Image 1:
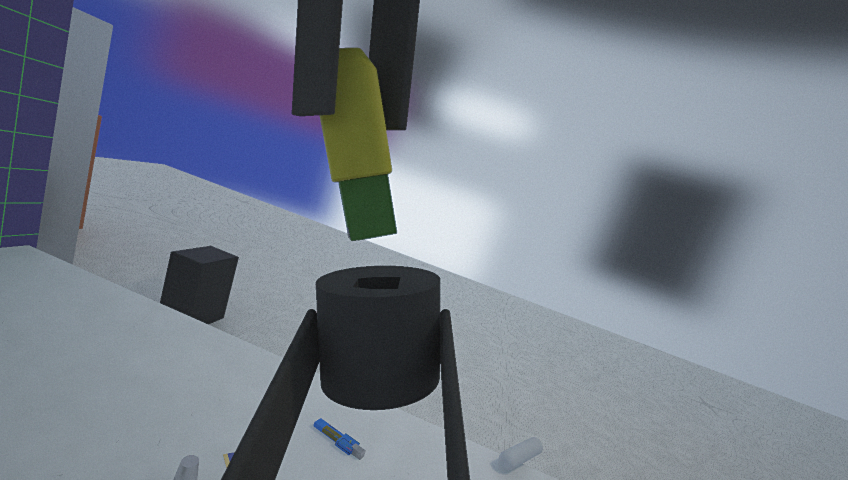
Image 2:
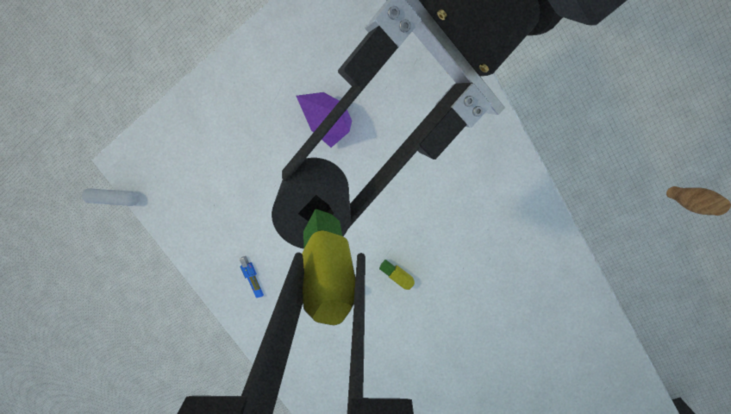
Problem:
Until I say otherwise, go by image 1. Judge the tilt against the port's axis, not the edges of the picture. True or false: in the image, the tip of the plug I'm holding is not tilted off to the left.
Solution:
True
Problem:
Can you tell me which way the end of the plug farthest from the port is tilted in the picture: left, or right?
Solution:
Left
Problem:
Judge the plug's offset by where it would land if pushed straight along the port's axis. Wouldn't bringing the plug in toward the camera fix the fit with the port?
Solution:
No
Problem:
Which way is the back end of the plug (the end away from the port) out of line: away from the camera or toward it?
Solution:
Away from the camera
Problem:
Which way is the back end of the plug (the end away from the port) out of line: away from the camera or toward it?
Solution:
Away from the camera
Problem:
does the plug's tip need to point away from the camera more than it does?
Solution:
yes
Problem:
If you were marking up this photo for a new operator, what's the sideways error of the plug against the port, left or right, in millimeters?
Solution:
Left, 1.5 mm
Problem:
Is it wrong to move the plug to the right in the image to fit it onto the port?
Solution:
No
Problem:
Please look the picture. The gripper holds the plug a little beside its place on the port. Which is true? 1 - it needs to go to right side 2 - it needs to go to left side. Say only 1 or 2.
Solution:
1
